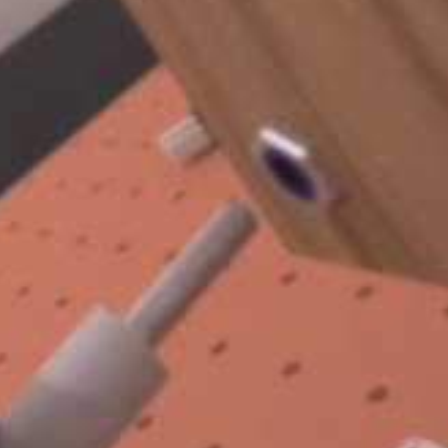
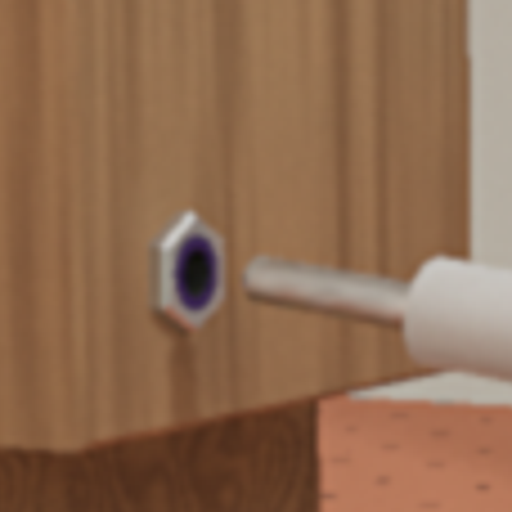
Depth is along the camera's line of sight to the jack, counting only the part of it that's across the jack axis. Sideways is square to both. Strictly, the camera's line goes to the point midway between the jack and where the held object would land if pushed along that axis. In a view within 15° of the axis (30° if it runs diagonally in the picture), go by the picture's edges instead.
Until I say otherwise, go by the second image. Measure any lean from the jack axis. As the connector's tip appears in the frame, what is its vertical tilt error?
Tip tilted up
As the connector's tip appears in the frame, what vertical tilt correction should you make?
Tip tilted down
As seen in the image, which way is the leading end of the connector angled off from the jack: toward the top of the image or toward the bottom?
top
